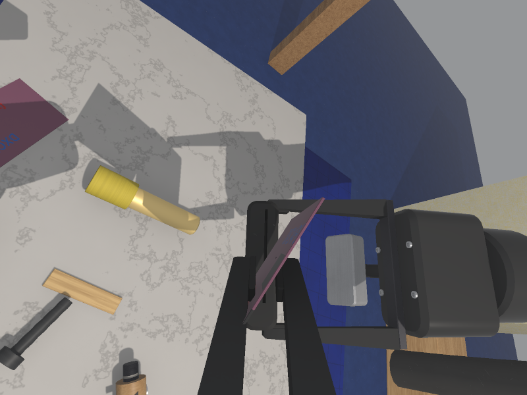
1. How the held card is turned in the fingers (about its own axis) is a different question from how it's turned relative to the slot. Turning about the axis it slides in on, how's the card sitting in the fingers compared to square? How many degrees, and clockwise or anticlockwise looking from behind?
32 degrees clockwise
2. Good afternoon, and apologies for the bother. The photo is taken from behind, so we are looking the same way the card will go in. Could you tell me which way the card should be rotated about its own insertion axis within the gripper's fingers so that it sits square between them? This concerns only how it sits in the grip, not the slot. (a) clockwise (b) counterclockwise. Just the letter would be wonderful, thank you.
b
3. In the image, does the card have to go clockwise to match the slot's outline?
No.
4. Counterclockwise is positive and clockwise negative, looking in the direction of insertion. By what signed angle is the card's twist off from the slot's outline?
-32°
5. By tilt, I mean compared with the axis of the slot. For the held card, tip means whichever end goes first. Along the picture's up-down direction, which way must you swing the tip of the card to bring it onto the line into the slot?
Downward
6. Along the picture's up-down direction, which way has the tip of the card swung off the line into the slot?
Upward
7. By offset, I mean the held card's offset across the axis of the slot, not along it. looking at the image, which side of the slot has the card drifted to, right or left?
right
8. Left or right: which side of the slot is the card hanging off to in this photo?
right
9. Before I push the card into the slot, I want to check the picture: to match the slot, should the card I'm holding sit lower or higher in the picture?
higher
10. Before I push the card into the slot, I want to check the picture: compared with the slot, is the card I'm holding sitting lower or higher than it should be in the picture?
lower
